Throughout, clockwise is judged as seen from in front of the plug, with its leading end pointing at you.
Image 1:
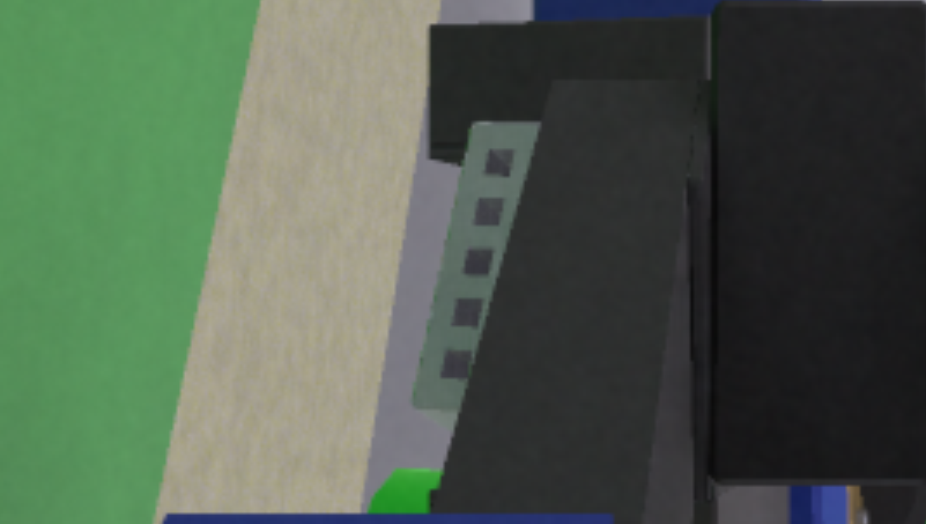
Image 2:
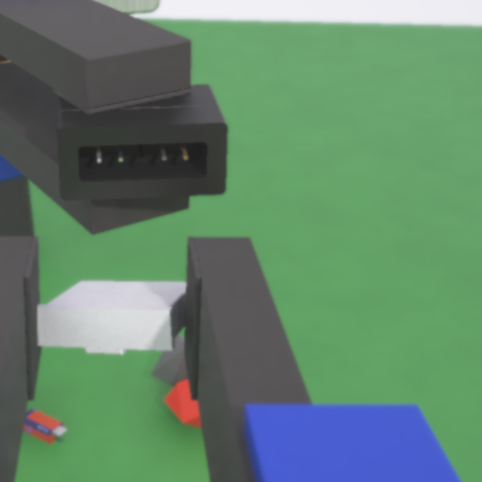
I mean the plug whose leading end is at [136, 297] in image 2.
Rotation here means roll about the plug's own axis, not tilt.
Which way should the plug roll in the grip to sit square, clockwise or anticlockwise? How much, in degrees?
anticlockwise, 4°

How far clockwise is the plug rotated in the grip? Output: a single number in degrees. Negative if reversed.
4
